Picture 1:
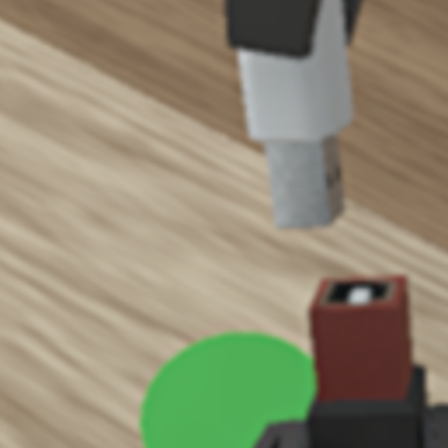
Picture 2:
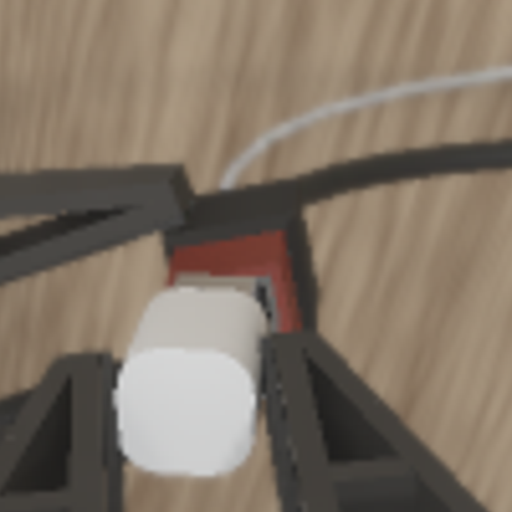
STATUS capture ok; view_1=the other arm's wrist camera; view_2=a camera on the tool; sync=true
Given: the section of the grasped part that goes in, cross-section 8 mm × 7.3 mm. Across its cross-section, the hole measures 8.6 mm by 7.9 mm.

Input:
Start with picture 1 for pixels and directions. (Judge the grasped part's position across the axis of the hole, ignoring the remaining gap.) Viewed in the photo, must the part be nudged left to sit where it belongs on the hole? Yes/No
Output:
No

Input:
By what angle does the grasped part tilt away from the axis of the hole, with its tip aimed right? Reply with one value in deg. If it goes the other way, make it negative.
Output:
0.8

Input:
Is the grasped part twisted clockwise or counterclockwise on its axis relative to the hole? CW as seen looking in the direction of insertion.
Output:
Clockwise

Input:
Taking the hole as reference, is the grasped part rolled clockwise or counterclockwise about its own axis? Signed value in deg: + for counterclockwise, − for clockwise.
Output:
-11.9

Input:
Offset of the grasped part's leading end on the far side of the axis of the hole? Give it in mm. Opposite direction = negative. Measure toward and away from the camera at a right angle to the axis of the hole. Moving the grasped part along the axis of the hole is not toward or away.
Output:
0.8
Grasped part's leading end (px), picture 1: (312,219)
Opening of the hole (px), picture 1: (358,291)
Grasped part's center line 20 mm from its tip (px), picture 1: (294,67)
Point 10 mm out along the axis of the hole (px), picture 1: (352,220)
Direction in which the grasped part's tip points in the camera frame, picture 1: [0.11, 0.90, 0.42]
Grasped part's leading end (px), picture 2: (216,308)
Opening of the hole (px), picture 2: (232,324)
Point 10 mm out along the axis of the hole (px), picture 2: (227,354)
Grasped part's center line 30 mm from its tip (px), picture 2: (186,408)
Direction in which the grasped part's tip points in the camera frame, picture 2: [0.13, -0.31, 0.94]
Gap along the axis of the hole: 10.4 mm
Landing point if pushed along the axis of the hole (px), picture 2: (222,279)
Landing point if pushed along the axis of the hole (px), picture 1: (319,293)

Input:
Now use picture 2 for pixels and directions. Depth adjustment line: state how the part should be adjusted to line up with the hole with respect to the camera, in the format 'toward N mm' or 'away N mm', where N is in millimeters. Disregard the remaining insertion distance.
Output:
away 4.9 mm
